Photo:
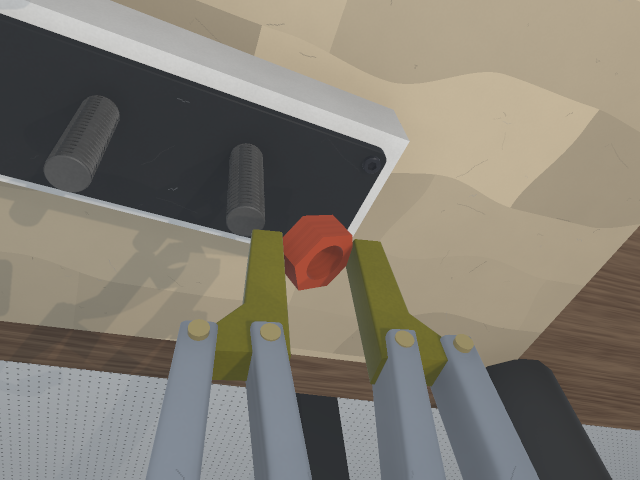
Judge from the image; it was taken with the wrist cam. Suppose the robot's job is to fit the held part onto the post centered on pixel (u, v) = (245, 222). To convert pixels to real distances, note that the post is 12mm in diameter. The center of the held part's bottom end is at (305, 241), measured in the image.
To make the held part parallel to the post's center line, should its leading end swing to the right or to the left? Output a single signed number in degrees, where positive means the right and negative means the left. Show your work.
Leading end at (305, 241)
10 mm back along its center line: (324, 262)
If it were straight, that would be at (308, 264)
The difference has a component of 16.3 px to the right
At about 3.53 px/mm, that's 16.3 / 3.53 = 4.6 mm
Its back end leans asin(4.6 / 10) = 27° that way, so its leading end points to the left
Final answer: 27
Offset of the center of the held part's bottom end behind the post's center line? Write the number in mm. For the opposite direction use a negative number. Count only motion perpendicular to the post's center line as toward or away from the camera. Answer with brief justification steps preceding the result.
Leading end at (305, 241), post at (245, 222)
Gap along the axis ≈ 6.2 mm
Pushed straight on, it lands at (304, 228)
Its miss has a component of 9.2 px away from the viewer
Scale that way ≈ 2.61 px/mm
Offset = 9.2 / 2.61 = 3.5 mm
Final answer: 3.5
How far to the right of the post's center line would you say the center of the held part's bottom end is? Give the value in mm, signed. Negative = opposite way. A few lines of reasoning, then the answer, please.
Leading end at (305, 241), post at (245, 222)
Gap along the axis ≈ 6.2 mm
Pushed straight on, it lands at (304, 228)
Its miss has a component of 58.0 px to the right
Scale that way ≈ 3.32 px/mm
Offset = 58.0 / 3.32 = 17.5 mm
Final answer: 17.5
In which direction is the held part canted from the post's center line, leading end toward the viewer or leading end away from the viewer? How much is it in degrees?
6° toward
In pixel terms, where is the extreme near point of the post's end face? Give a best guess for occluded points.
(243, 206)
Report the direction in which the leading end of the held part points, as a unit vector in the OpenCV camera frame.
[-0.55, -0.61, 0.57]
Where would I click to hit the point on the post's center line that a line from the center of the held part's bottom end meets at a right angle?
(245, 235)
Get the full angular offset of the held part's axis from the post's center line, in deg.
28
